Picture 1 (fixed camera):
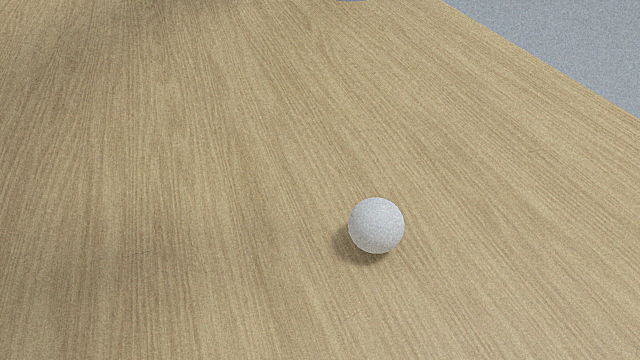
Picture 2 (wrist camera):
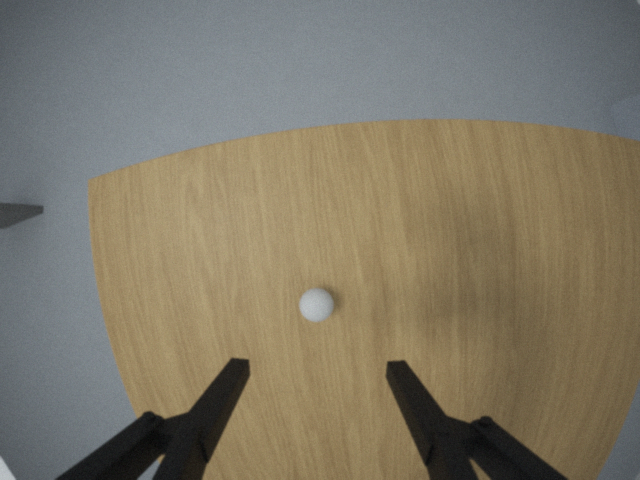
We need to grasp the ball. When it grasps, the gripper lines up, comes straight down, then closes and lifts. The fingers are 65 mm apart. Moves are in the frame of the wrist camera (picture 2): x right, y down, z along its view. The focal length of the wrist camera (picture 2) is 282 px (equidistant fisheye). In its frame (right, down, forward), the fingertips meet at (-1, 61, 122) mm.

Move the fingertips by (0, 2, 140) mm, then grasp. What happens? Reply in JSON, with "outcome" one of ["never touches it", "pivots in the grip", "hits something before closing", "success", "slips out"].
{"outcome": "slips out"}

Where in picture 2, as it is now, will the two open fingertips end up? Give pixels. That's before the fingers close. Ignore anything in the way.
(284, 305) and (352, 306)

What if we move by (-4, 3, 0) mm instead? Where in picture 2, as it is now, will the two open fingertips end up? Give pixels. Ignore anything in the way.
(241, 372) and (376, 375)

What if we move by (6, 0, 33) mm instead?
(272, 344) and (383, 345)
